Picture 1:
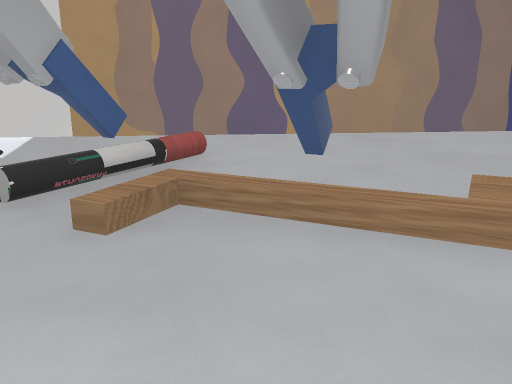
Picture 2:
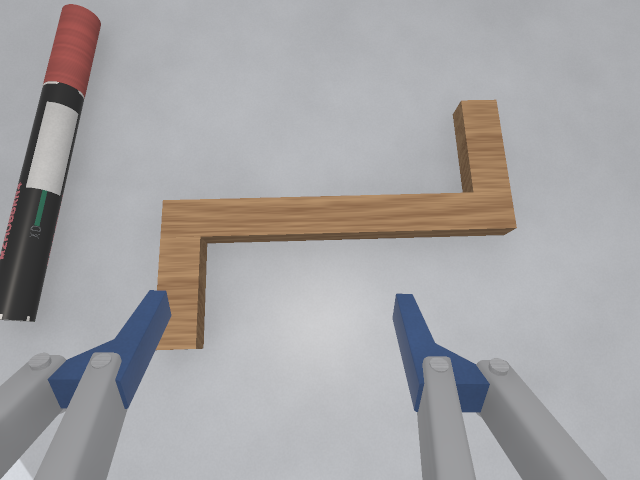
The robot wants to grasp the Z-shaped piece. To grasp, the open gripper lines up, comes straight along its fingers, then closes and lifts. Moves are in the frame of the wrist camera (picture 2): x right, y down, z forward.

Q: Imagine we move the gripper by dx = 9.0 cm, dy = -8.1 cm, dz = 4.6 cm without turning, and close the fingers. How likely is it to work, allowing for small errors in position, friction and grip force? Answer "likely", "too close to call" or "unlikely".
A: too close to call

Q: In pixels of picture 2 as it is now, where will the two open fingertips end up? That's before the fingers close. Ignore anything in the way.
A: [415, 101] and [581, 104]

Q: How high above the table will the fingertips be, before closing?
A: 1.4 cm

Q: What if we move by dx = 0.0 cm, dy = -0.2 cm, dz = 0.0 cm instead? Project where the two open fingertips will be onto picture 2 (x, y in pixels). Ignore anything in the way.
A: [169, 296] and [394, 299]

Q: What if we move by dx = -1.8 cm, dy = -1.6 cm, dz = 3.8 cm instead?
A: [158, 251] and [334, 253]

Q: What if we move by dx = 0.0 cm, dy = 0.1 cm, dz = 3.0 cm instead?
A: [197, 294] and [380, 296]

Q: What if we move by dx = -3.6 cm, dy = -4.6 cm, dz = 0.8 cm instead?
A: [74, 166] and [286, 170]

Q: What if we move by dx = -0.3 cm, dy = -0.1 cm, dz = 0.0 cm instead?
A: [159, 302] and [384, 305]

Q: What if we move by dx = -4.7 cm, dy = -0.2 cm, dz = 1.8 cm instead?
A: [57, 290] and [257, 292]
